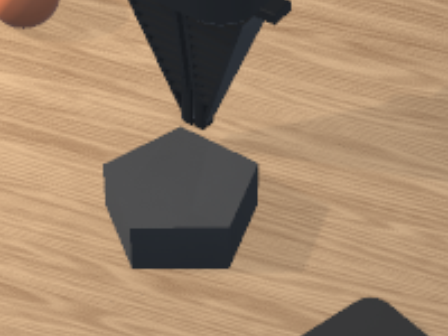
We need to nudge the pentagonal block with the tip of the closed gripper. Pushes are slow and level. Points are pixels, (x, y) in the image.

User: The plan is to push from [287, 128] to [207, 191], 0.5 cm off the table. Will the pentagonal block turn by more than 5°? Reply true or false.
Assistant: false

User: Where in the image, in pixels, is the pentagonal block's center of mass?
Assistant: [180, 201]

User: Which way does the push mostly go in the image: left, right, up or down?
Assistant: left
